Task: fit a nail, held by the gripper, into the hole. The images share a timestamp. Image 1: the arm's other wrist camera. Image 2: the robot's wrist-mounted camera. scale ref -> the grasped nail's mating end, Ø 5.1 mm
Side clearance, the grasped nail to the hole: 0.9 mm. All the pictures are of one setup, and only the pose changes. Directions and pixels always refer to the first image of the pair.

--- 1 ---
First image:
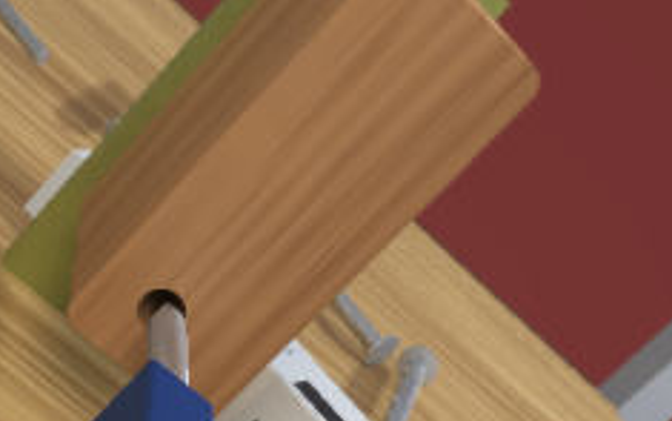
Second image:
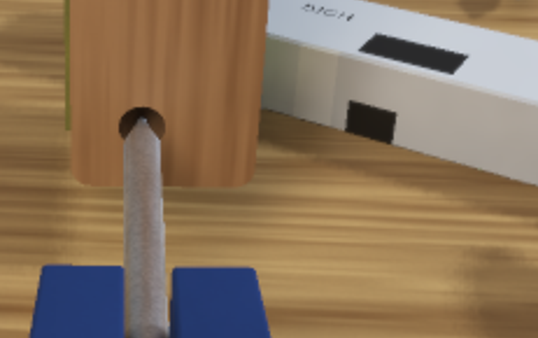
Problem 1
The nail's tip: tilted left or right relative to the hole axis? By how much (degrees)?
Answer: 0 degrees
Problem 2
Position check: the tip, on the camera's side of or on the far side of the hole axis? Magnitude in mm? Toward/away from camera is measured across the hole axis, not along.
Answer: camera's side, 1 mm
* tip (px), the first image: (167, 304)

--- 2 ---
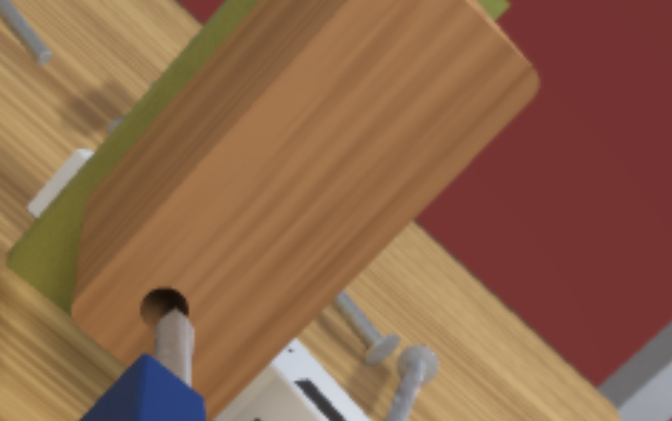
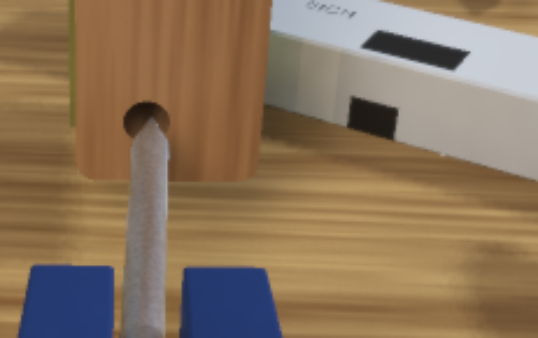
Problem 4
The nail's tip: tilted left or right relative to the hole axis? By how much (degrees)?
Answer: right, 2 degrees
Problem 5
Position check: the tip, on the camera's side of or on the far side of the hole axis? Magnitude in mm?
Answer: camera's side, 1 mm
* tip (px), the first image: (175, 311)

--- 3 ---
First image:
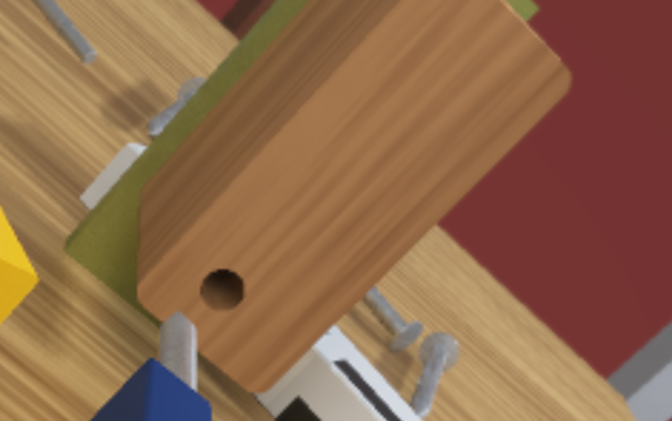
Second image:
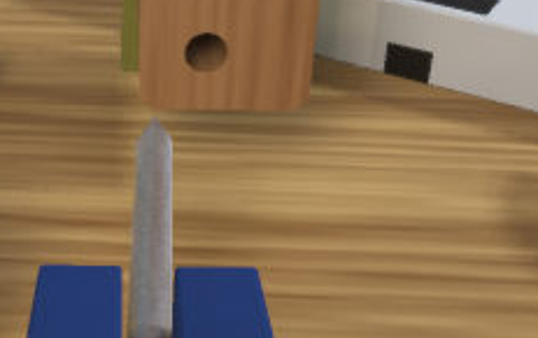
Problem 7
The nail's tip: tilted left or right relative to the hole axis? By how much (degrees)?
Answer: right, 1 degree
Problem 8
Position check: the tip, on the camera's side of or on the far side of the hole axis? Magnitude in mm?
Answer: camera's side, 5 mm
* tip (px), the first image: (178, 313)
